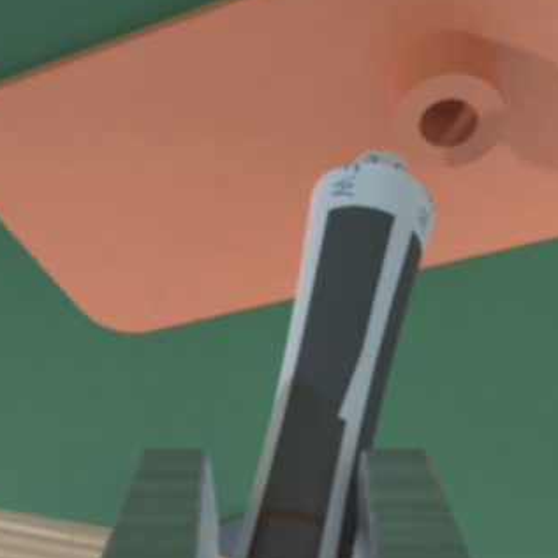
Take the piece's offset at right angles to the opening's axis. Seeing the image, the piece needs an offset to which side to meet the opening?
The right
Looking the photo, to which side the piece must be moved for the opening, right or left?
Right
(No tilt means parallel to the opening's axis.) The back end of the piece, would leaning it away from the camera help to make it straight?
No
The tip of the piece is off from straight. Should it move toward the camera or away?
away
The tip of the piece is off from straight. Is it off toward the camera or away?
toward
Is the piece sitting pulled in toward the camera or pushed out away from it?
Pulled in toward the camera, 2.9 mm.
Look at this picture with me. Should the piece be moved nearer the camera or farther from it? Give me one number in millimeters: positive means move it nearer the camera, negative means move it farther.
-2.9 mm
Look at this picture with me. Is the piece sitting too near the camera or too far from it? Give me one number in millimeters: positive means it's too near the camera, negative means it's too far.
+2.9 mm
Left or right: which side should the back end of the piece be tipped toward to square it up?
Right
